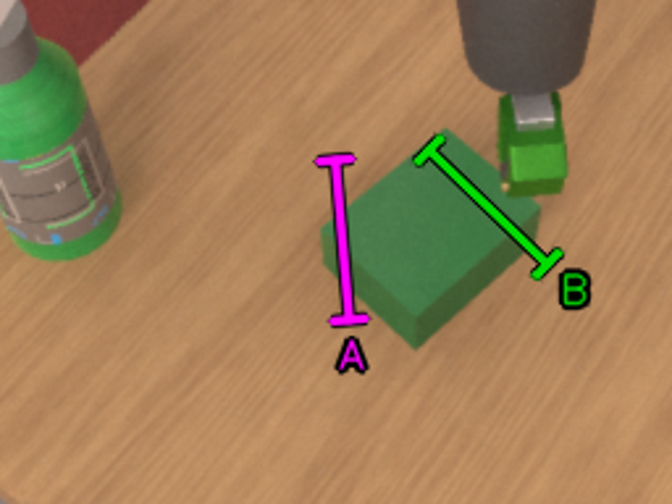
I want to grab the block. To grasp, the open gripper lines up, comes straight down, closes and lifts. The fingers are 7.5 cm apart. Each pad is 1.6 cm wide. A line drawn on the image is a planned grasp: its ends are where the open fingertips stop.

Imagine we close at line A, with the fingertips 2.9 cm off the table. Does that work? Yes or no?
No
